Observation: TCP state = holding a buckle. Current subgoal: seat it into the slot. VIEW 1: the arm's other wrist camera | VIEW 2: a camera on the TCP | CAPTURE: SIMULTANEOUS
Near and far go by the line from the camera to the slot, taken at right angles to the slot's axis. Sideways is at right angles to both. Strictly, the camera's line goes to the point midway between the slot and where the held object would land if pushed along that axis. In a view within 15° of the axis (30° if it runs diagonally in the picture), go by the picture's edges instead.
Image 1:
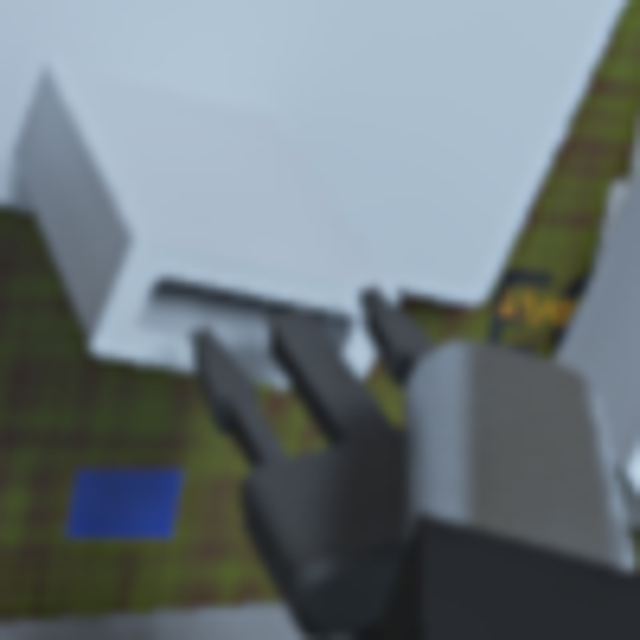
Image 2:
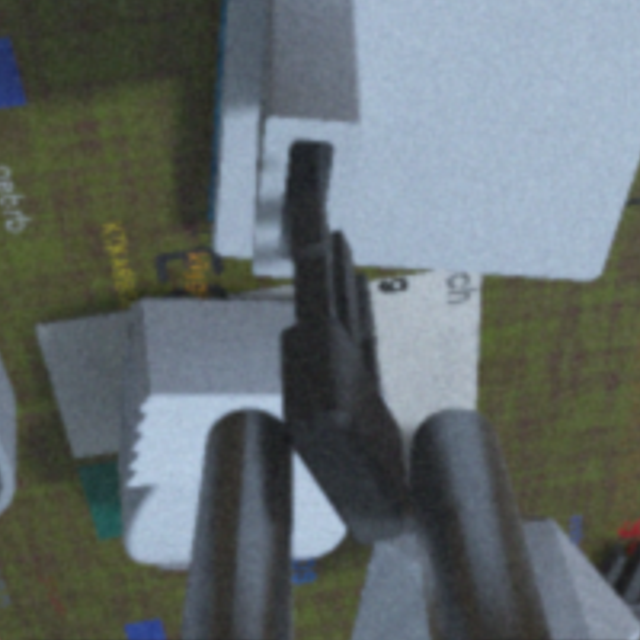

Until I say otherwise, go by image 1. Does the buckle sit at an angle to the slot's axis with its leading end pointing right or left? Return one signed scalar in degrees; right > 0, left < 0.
-2
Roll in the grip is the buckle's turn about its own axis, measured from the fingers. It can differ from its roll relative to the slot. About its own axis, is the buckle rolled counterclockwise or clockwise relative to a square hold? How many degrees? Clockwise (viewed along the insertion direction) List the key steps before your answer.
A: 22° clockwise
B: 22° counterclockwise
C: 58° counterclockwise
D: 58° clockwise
Across its leading end, its midline runs from (191, 352) to (380, 304)
Square in the fingers, that would run from (194, 319) to (376, 337)
So it's rolled about 22° counterclockwise
So: B
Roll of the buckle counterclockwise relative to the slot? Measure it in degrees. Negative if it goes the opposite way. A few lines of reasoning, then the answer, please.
Across its leading end, its midline runs from (191, 352) to (380, 304)
Matched to the slot, that would run from (197, 310) to (373, 345)
So it's rolled about 27° counterclockwise
So: 27
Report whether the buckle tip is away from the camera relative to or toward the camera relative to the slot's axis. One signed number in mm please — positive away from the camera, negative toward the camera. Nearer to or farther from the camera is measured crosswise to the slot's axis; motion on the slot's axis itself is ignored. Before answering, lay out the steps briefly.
Image 1: leading end at (287, 328), slot at (249, 321)
Image 2: leading end at (330, 241), slot at (304, 203)
Let g be the gap along the axis, d the offset away from image 1's camera, and s the offset to the right in image 1
s ≈ 2.9 mm
In image 1 it looks 2.4 mm out along the axis: 0.58 g + 0.82 d - 0.01 s = 2.4
In image 2 it looks 3.5 mm across the axis (right is positive): -0.74 d + 0.67 s = 3.5
Solving: g = 7.2 mm, d = -2.1 mm
So: -2.1
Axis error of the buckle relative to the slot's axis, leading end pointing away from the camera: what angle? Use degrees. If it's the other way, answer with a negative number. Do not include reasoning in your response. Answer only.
2
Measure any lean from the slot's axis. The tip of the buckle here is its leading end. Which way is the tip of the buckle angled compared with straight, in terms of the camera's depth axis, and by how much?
Away from the camera, 2°
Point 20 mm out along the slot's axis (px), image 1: (311, 431)
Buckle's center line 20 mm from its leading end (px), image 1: (359, 434)
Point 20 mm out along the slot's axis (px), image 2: (305, 305)
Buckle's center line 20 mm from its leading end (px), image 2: (339, 350)
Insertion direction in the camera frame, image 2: [0.00, -0.66, 0.75]
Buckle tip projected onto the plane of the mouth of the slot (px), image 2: (329, 207)
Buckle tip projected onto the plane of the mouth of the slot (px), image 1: (266, 292)
